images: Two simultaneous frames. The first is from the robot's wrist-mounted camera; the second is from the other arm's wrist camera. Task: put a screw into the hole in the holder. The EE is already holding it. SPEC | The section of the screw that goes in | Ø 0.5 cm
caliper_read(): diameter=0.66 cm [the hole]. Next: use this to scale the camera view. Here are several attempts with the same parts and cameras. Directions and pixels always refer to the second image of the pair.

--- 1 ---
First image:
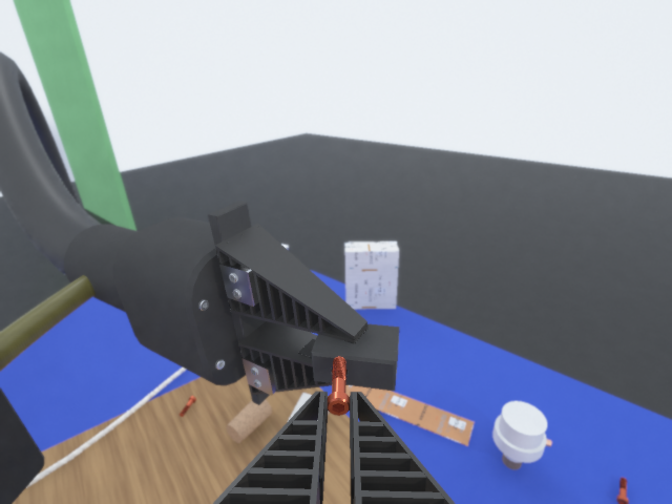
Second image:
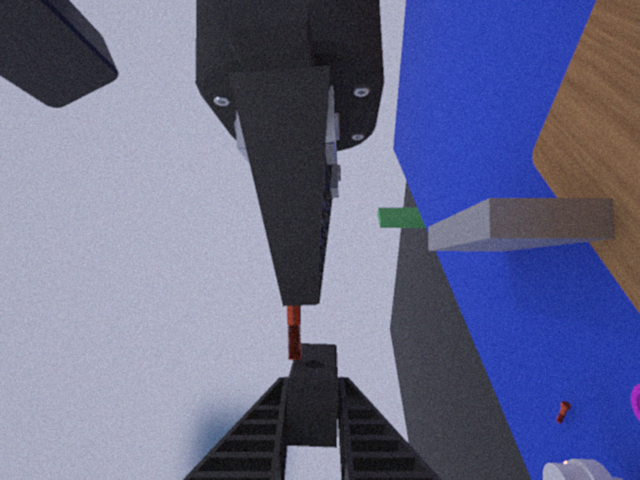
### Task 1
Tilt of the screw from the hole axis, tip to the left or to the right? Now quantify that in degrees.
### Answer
right, 2°

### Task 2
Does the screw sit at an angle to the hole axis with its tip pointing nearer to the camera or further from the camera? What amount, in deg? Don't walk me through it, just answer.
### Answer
nearer, 10°

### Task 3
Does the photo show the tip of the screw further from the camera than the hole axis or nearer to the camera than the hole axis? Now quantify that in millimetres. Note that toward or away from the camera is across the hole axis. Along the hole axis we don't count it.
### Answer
further, 1.0 mm

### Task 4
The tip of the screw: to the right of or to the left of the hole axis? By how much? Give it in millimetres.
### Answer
left, 6.8 mm

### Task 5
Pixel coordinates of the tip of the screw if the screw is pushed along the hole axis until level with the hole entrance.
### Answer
(294, 362)

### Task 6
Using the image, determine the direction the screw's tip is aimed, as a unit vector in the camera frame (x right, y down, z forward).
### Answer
[0.03, 0.99, -0.13]

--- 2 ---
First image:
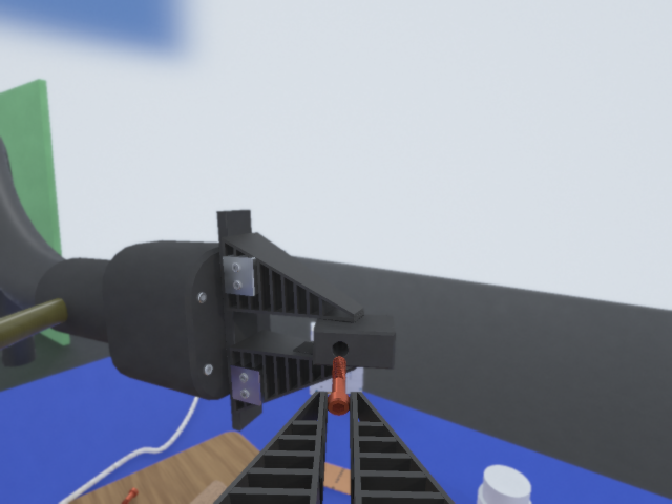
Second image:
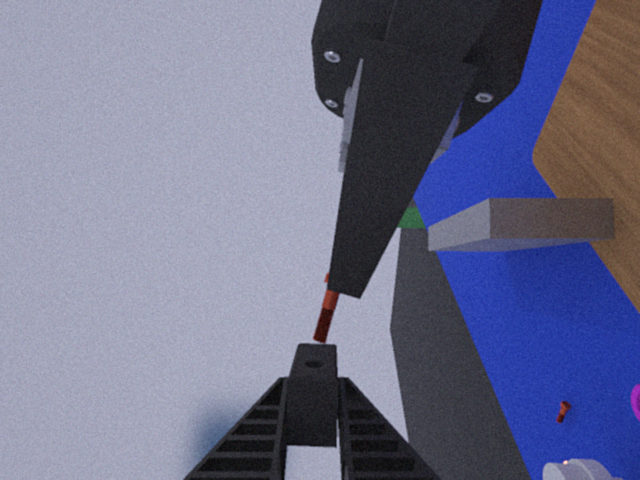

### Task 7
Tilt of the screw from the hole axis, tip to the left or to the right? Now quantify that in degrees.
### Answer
left, 15°

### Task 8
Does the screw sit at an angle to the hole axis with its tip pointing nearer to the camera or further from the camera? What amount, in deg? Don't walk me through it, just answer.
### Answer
nearer, 3°

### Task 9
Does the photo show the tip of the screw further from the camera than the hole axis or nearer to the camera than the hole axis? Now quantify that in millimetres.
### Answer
further, 0.3 mm

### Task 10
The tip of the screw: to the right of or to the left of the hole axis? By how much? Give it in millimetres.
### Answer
right, 1.2 mm

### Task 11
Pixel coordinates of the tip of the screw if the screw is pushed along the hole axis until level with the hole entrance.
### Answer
(318, 363)

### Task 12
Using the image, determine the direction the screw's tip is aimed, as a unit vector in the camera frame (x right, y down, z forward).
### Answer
[-0.27, 0.96, 0.00]

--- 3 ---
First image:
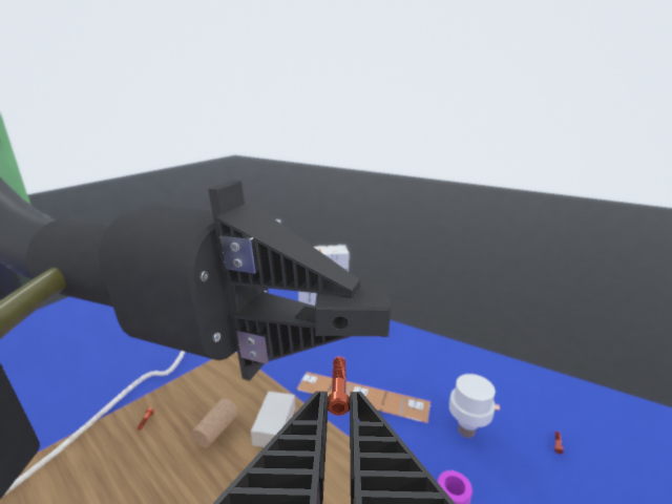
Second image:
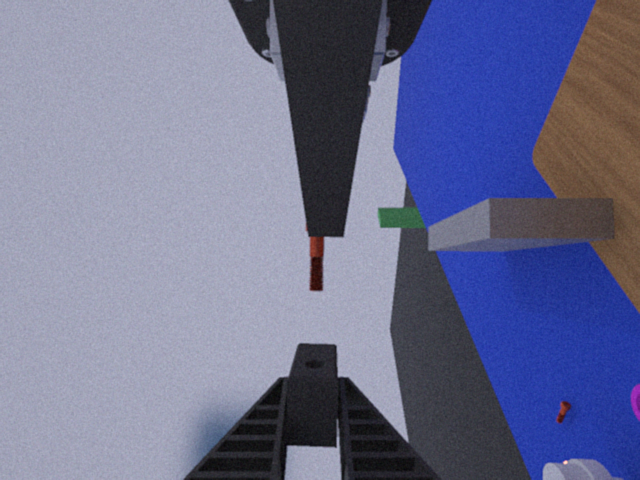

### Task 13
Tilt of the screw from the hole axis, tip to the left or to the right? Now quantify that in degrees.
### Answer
0°

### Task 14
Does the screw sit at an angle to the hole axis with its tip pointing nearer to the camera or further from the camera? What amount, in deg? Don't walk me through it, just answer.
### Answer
0°

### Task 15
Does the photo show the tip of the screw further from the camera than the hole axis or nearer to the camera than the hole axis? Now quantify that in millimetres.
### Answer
0.0 mm

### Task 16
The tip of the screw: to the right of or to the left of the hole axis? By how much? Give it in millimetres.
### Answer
0.0 mm

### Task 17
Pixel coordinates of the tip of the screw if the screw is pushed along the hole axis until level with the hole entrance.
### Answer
(315, 363)

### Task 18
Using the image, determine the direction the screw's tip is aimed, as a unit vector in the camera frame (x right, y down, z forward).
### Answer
[-0.02, 1.00, 0.06]

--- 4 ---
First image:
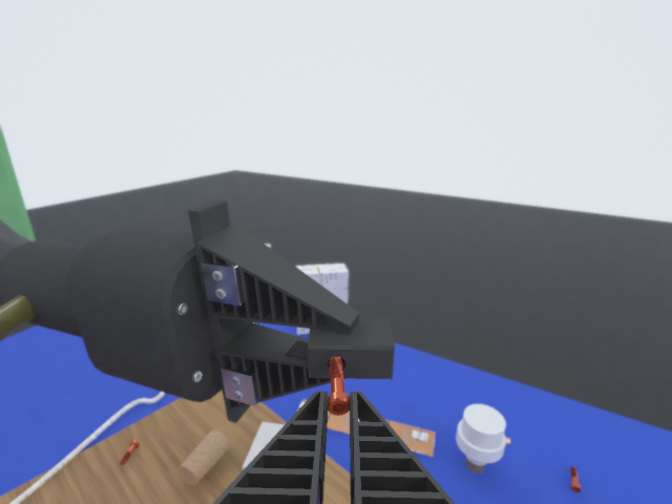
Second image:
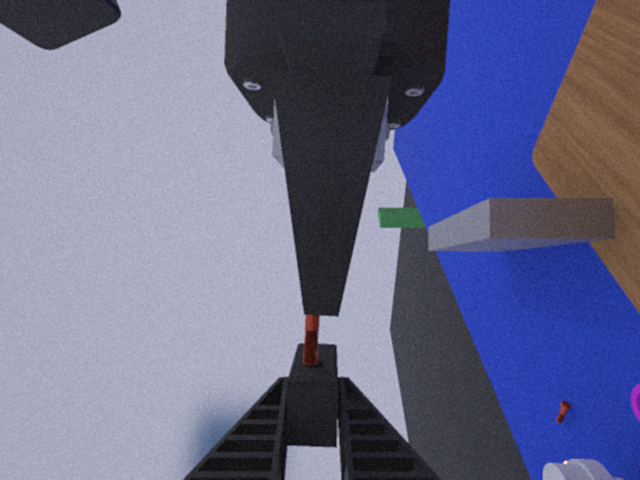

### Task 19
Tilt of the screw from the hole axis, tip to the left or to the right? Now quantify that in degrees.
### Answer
left, 2°

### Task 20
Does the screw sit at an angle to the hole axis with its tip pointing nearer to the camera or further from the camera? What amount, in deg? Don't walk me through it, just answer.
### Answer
nearer, 4°

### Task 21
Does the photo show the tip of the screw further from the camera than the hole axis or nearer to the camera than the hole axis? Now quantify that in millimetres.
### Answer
nearer, 0.2 mm

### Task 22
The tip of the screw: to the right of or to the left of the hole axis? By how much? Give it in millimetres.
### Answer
left, 1.7 mm

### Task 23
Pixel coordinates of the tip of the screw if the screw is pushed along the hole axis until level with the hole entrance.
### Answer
(309, 364)

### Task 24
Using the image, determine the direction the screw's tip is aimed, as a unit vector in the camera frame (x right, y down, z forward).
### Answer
[-0.06, 1.00, -0.01]

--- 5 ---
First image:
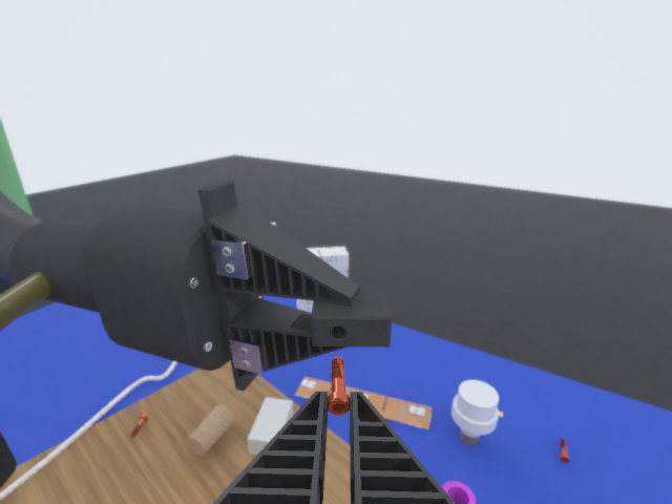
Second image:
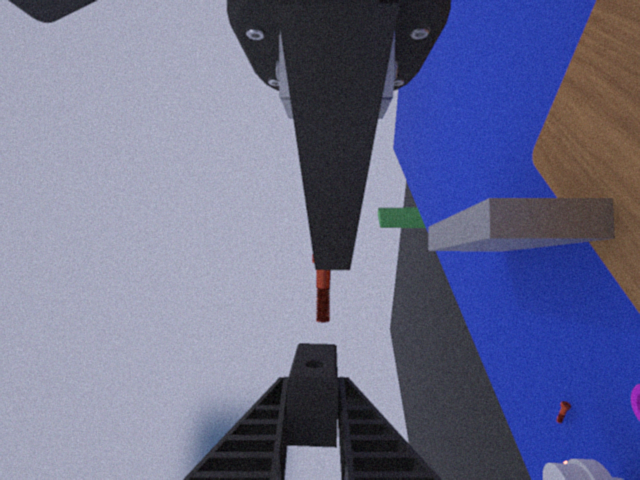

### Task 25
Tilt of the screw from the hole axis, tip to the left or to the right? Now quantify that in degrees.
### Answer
0°

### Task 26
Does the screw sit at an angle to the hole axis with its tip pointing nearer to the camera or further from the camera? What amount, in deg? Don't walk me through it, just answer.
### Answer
nearer, 2°

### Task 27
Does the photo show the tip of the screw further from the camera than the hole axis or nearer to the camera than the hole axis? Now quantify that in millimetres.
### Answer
nearer, 0.1 mm

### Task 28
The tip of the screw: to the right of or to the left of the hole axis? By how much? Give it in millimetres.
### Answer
right, 2.4 mm

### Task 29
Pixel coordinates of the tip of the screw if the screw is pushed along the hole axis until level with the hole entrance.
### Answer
(322, 364)

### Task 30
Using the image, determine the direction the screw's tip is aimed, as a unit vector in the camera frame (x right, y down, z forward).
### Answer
[-0.01, 1.00, 0.02]
